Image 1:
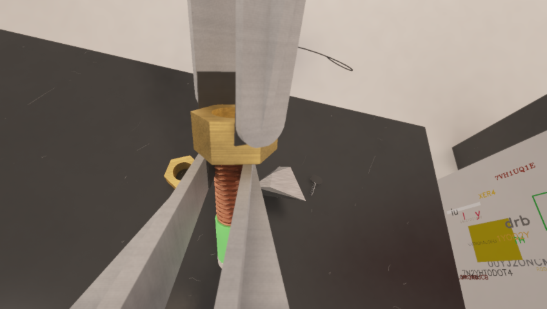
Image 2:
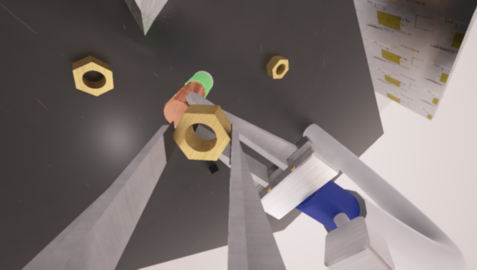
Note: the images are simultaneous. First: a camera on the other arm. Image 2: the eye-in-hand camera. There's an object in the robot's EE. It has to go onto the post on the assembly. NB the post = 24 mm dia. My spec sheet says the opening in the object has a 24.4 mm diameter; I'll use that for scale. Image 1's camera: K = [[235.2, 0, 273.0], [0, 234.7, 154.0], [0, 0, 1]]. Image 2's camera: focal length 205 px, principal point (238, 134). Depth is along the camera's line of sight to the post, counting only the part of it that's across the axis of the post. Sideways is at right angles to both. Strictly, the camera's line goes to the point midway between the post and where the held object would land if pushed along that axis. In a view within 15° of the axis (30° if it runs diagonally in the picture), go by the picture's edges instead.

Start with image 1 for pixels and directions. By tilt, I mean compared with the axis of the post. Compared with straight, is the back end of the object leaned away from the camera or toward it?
Away from the camera

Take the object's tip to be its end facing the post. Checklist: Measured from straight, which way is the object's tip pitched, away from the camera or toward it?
The tip is pitched 3° toward the camera.
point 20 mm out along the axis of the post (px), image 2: (168, 124)

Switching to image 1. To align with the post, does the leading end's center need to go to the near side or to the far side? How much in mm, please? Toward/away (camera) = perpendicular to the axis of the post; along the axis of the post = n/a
26.2 mm to the far side
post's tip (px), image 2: (177, 113)
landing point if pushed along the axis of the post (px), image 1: (236, 155)
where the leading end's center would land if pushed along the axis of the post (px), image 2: (207, 125)
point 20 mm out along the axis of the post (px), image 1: (229, 106)
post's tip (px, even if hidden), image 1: (230, 137)
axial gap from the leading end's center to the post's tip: 3.3 mm

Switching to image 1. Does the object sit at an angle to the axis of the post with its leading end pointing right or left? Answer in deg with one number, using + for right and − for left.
0

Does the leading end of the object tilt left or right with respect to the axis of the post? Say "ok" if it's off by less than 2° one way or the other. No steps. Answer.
ok
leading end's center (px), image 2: (206, 126)
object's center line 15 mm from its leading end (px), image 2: (202, 134)
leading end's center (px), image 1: (236, 149)
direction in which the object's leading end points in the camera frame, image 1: [-0.05, 0.92, 0.39]

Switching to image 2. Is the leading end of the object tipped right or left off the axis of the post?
right
